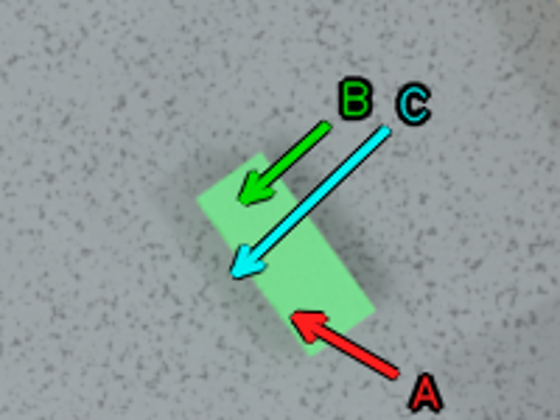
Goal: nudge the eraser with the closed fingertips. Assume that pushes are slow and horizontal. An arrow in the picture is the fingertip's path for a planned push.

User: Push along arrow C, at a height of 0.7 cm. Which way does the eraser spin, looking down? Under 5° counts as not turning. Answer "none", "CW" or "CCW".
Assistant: CCW
